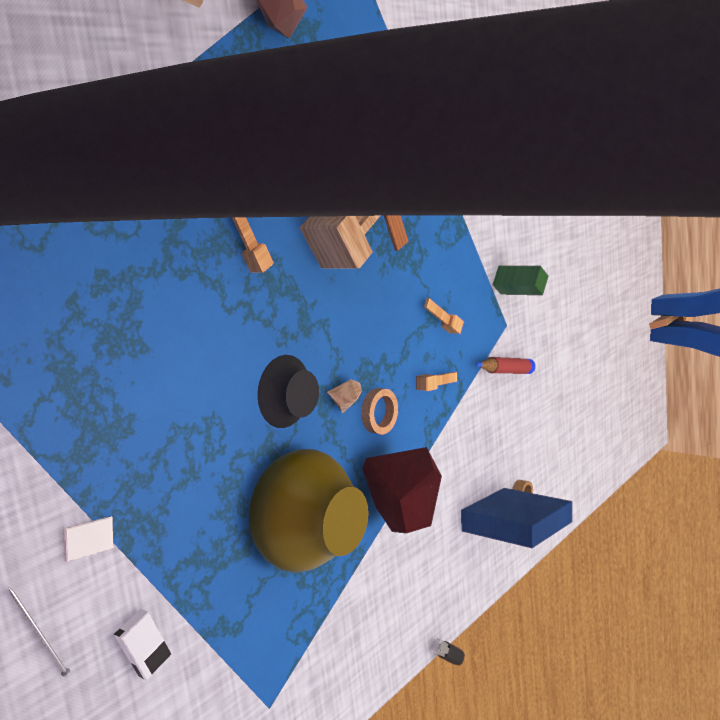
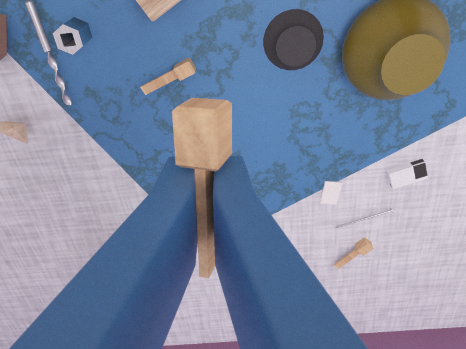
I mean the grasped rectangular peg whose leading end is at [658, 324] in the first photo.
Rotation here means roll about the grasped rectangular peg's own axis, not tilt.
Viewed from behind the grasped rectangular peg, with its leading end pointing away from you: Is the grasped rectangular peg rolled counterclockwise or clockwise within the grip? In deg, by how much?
clockwise, 18°

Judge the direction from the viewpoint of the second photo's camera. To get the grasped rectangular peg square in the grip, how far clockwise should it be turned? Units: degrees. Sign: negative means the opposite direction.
-18

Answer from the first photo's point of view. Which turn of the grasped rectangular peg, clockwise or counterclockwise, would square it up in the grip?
clockwise

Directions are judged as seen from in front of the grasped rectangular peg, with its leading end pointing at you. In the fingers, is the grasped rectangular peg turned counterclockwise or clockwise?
counterclockwise
